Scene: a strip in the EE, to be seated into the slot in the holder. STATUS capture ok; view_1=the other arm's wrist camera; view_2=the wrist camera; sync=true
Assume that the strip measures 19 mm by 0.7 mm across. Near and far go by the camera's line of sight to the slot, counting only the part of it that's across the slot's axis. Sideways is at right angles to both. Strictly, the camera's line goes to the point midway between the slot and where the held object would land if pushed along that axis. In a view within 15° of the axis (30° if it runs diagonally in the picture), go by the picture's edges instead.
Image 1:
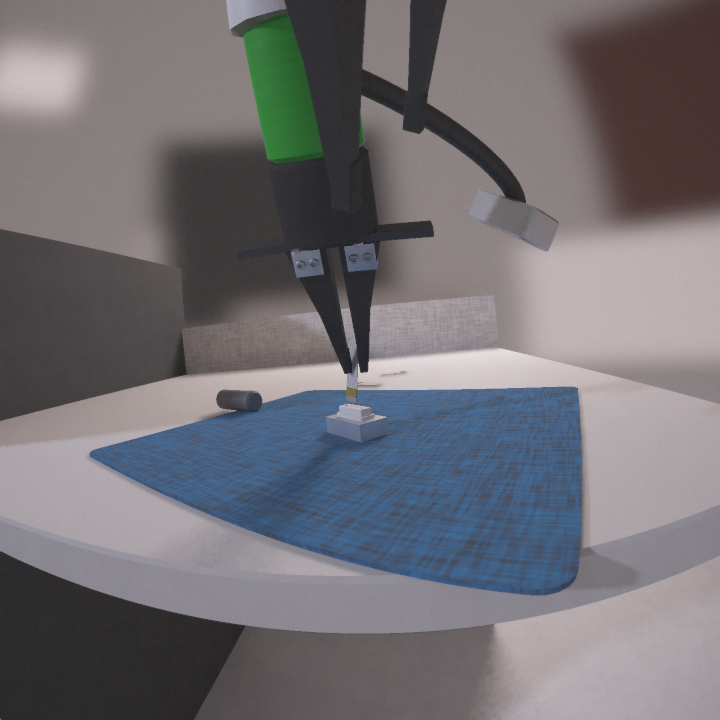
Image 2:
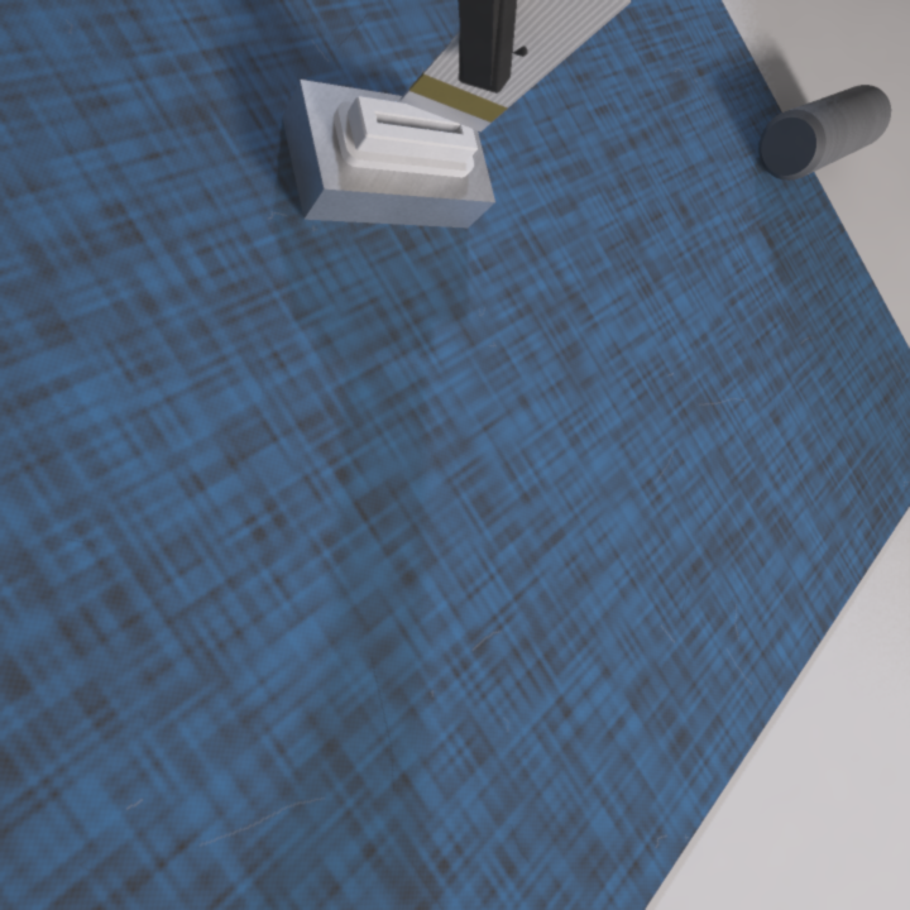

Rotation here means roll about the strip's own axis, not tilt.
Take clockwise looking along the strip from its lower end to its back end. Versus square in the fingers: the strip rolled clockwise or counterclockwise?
Clockwise
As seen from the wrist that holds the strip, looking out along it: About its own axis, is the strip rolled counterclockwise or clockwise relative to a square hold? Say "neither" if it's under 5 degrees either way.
Counterclockwise
